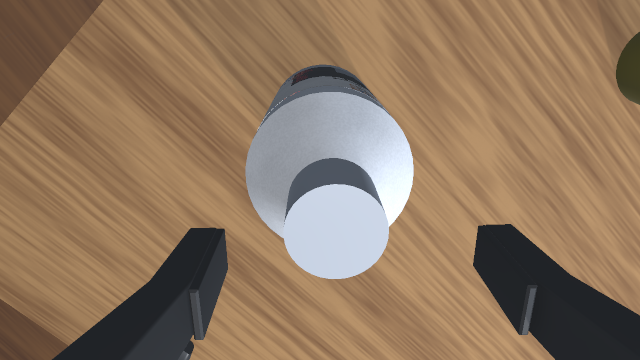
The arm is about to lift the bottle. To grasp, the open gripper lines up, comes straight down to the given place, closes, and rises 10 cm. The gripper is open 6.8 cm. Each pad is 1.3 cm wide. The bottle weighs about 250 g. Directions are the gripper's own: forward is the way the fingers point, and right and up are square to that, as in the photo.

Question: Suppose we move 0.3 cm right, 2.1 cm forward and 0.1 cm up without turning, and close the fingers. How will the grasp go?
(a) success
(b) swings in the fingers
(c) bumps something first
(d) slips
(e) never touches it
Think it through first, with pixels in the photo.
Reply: Open fingertips: (247, 212) and (460, 209)
Their height above the table: 12.9 cm
Way in: clear.
The fingers overlap it by 2.3 cm from their tips.
Width at the pads: 2.8 cm
Once gripped, the pads press on it head-on.
Weight: about 250 g
Center of mass: (326, 145), 0.4 cm horizontally from the middle of where it's gripped
The pads can hold that.
Answer: a
